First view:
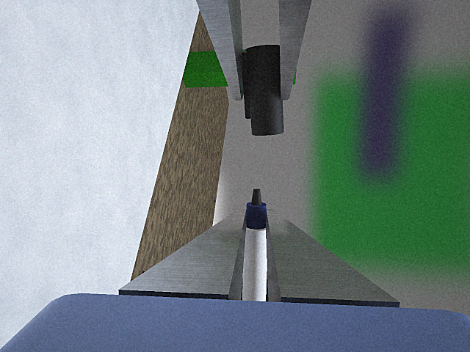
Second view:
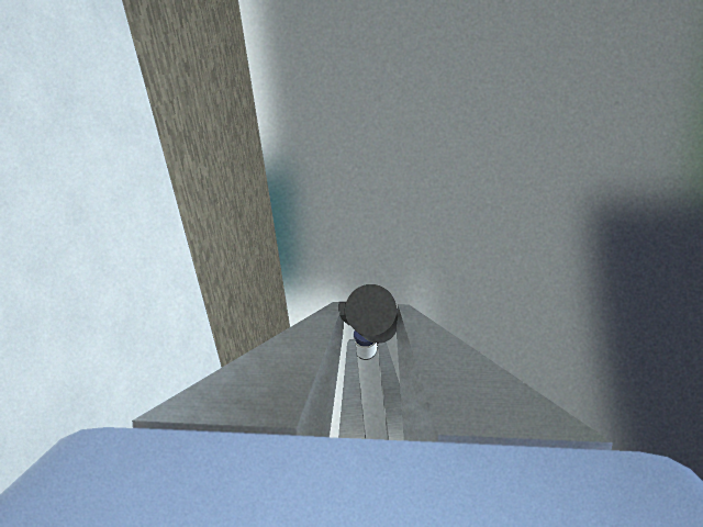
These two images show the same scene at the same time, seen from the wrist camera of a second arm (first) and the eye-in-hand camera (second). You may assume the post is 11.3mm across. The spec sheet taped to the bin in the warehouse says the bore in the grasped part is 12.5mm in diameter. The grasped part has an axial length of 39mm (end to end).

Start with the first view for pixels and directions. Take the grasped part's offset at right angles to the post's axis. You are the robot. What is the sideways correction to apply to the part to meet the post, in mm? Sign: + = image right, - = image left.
-5 mm
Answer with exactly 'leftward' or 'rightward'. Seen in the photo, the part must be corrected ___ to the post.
leftward
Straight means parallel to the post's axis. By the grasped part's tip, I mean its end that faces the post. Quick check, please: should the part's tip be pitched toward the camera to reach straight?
Yes
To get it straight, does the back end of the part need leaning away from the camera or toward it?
Away from the camera
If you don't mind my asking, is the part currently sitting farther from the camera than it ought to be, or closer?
closer
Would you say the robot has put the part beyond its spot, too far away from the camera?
No
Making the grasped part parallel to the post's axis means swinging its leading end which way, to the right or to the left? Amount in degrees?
5° left
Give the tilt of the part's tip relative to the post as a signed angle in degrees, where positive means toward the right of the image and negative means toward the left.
+5°
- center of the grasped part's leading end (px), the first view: x=267, y=133
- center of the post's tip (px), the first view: x=256, y=189
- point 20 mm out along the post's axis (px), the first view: x=257, y=150
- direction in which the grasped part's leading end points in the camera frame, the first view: [0.08, 0.97, 0.24]
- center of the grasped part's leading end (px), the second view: x=377, y=322
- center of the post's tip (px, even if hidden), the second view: x=365, y=327
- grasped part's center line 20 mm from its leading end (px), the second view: x=374, y=316
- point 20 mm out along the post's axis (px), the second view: x=364, y=318
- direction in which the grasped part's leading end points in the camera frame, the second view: [0.11, 0.23, 0.97]
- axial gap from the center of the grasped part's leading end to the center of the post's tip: 29 mm
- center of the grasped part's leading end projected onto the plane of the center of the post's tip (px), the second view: x=376, y=334
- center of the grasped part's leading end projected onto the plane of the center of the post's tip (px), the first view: x=266, y=191
